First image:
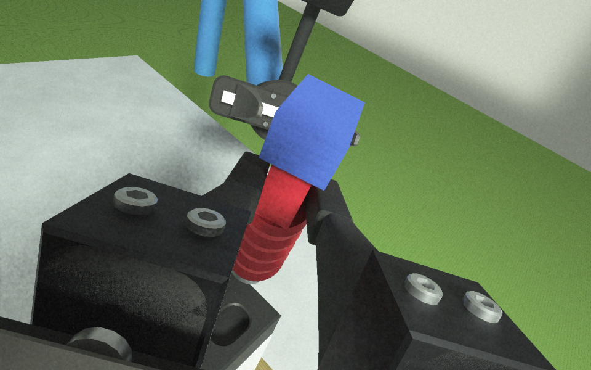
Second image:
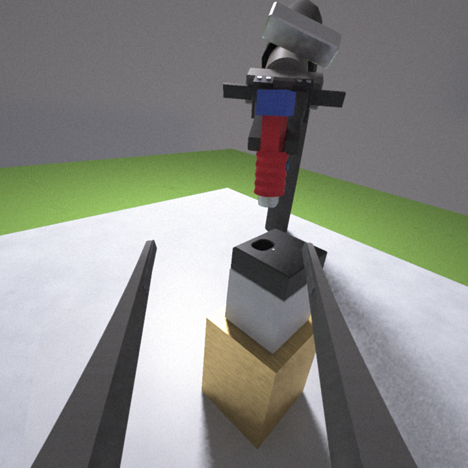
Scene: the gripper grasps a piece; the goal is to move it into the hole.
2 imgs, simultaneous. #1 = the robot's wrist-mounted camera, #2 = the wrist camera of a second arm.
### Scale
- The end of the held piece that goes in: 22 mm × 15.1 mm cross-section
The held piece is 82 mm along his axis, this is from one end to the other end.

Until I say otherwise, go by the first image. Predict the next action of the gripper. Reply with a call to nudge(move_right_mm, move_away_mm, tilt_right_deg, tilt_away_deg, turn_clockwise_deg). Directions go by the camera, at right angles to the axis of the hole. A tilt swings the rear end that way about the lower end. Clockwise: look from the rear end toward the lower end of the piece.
nudge(-0.9, -7.0, -4, 2, 23)
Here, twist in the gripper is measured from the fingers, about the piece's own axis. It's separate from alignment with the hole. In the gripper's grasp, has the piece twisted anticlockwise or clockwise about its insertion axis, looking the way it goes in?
Clockwise
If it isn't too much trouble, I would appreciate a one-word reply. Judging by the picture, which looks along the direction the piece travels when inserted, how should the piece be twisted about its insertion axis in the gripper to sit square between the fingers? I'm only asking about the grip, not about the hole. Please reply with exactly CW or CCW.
CCW
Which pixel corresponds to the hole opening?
(229, 323)
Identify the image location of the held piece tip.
(251, 263)
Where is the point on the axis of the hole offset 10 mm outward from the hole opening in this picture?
(232, 313)
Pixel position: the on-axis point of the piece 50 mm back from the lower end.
(288, 184)
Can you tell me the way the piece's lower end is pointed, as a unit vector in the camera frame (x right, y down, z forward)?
[-0.34, 0.70, 0.63]
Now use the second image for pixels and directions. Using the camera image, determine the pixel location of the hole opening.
(263, 244)
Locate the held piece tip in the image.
(268, 203)
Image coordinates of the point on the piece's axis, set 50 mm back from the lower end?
(273, 139)
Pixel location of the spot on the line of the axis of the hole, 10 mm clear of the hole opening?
(264, 234)
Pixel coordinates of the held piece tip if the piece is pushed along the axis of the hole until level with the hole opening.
(261, 248)
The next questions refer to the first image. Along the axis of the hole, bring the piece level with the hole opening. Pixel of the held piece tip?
(235, 311)
